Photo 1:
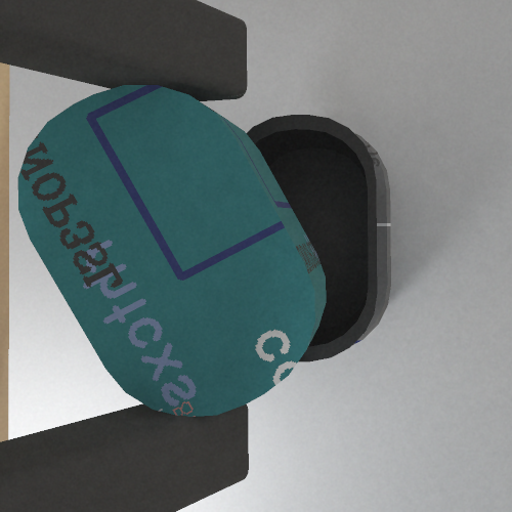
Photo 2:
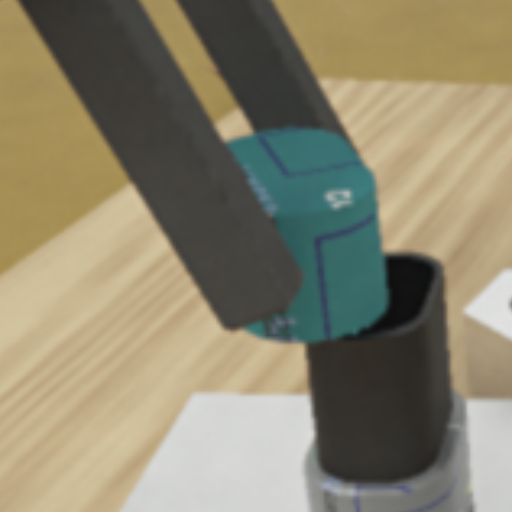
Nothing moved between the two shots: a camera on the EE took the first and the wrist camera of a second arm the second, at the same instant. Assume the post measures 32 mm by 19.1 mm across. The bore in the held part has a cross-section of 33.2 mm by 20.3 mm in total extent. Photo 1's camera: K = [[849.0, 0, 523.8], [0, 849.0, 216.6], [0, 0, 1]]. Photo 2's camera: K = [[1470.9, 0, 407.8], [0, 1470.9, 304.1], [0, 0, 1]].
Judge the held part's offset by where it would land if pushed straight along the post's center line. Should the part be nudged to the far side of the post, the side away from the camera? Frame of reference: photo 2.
No
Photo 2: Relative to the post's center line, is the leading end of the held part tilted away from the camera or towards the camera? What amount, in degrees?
2 degrees away
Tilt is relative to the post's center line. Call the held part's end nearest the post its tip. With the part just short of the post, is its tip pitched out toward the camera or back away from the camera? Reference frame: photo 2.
Back away from the camera
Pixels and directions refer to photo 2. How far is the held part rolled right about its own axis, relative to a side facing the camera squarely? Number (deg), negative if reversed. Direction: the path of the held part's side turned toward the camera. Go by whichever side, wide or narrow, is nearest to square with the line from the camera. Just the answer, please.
11
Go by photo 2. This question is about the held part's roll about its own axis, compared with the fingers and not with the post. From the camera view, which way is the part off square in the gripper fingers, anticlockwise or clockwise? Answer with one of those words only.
anticlockwise
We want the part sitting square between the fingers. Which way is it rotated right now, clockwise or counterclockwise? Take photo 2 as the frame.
Right now it's rotated counterclockwise, by 28°.
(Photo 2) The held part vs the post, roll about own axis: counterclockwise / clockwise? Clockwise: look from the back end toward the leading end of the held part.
counterclockwise
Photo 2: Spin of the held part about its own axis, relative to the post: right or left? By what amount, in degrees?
28 degrees right
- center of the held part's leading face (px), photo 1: [208, 244]
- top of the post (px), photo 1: [301, 237]
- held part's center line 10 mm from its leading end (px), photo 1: [191, 248]
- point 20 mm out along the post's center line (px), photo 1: [285, 237]
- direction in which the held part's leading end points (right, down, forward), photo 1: [-0.17, 0.00, 0.99]
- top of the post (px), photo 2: [374, 292]
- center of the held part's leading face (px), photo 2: [300, 290]
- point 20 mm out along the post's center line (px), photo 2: [364, 168]
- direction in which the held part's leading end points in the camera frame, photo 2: [0.08, 0.89, 0.45]
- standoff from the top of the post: 0.6 mm
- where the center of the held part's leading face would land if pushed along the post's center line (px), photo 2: [300, 294]
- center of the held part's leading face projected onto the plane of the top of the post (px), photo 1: [209, 244]
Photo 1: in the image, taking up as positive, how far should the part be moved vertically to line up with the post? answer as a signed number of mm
+0.9 mm
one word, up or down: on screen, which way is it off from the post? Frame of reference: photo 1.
down
